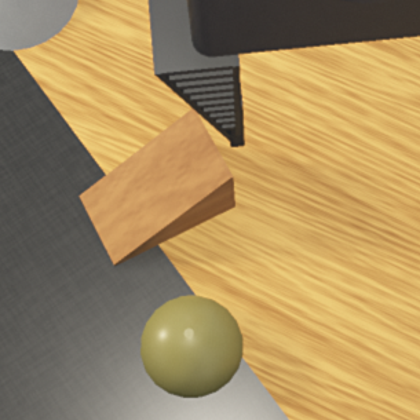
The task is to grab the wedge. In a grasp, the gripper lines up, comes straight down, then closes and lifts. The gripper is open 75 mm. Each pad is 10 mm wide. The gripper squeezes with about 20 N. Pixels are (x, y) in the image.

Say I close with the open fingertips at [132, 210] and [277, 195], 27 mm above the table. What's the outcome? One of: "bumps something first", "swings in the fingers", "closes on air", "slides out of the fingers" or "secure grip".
slides out of the fingers
